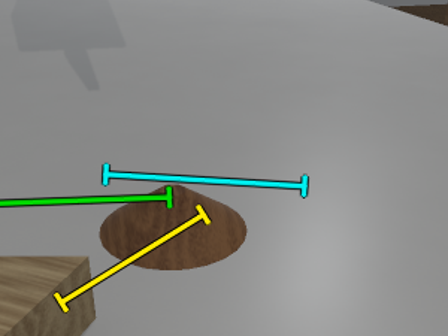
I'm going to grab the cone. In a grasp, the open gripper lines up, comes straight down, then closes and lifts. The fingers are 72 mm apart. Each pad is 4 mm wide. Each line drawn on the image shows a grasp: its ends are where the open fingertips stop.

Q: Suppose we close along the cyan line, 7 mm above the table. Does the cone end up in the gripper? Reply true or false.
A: false
